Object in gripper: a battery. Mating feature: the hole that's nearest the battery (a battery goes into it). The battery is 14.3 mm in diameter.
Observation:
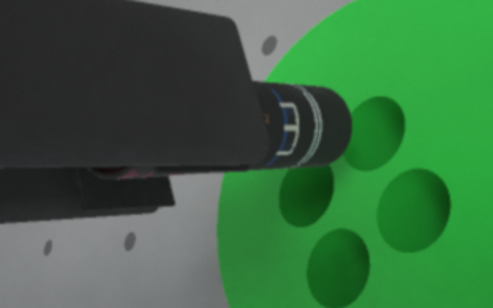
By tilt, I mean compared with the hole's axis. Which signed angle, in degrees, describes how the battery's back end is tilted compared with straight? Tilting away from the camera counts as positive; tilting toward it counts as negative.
-17°

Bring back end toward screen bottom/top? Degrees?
Toward screen top, 12°

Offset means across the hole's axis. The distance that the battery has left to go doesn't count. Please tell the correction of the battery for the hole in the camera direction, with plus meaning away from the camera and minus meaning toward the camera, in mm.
+3 mm

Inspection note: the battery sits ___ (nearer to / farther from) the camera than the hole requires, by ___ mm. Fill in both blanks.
Nearer to, 3 mm

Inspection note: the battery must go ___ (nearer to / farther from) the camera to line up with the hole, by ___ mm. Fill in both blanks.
Farther from, 3 mm

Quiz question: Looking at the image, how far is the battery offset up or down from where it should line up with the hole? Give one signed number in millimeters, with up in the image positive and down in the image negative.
-3 mm

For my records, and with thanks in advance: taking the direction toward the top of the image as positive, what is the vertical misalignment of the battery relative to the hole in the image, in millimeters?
-3 mm

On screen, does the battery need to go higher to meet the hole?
Yes
